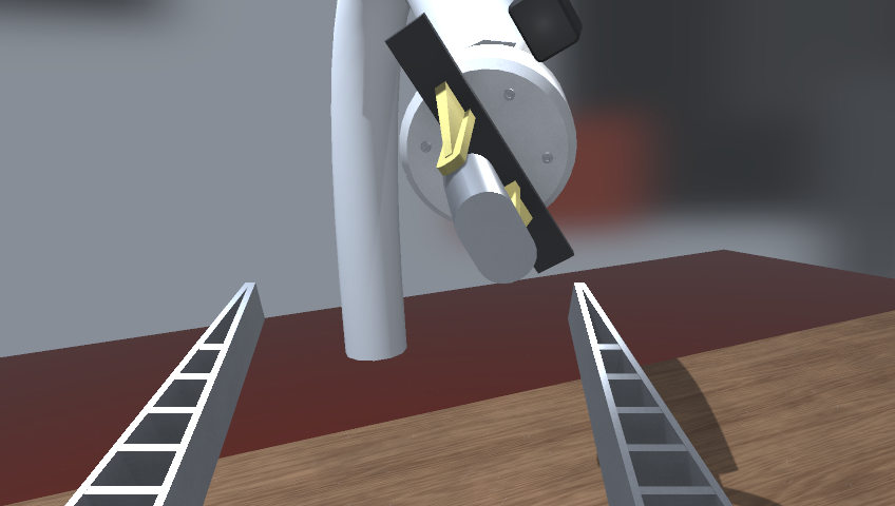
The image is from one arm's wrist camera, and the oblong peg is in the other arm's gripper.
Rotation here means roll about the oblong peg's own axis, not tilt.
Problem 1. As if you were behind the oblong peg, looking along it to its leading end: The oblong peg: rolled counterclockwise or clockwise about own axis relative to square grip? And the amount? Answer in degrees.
4° counterclockwise

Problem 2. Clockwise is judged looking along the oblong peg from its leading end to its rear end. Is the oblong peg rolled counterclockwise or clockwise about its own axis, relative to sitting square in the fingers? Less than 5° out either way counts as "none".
none

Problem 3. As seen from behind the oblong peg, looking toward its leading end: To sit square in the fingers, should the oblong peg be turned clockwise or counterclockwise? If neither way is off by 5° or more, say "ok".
ok

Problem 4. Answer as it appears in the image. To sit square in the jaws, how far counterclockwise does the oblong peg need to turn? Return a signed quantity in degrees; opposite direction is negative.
+4
